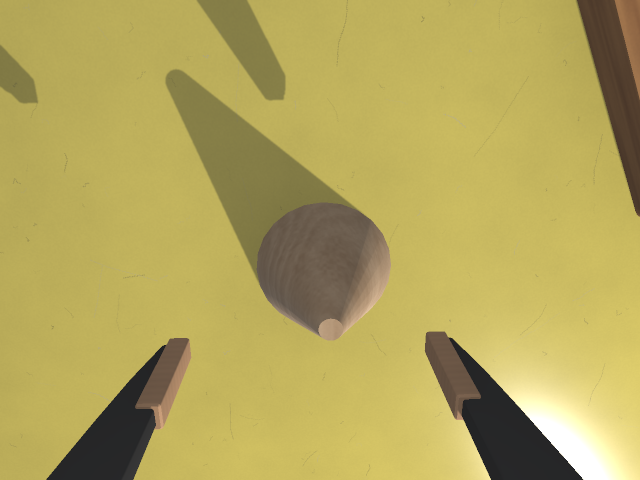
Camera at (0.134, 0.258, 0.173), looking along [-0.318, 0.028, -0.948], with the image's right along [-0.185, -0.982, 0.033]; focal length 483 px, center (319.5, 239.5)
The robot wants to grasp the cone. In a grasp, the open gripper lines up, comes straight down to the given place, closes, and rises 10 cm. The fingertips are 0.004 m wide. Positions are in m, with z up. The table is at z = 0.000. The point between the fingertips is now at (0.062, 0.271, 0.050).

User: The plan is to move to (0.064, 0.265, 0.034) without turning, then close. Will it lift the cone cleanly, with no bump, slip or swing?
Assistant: Yes
